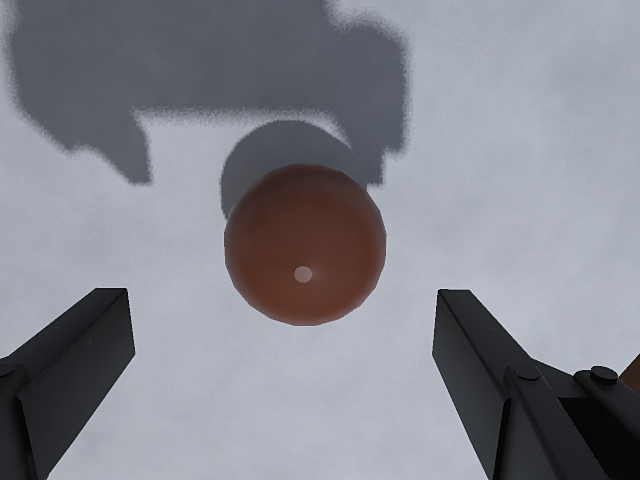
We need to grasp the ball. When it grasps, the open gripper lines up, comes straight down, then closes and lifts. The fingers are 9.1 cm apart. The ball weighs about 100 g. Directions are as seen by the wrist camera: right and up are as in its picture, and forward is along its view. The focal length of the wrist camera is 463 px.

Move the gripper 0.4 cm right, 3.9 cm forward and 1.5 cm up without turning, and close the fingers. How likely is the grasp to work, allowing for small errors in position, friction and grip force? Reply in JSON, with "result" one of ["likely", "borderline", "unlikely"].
{"result": "unlikely"}

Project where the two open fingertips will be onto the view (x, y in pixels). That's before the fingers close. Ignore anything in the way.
[182, 265] and [419, 266]

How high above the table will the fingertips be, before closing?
5.7 cm

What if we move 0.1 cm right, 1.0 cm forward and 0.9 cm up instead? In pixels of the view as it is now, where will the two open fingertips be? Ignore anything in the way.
[146, 289] and [428, 290]

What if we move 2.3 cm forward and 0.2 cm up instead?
[158, 304] and [418, 305]

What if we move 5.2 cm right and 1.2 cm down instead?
[304, 363] and [607, 364]

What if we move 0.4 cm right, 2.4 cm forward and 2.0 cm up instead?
[171, 253] and [429, 255]
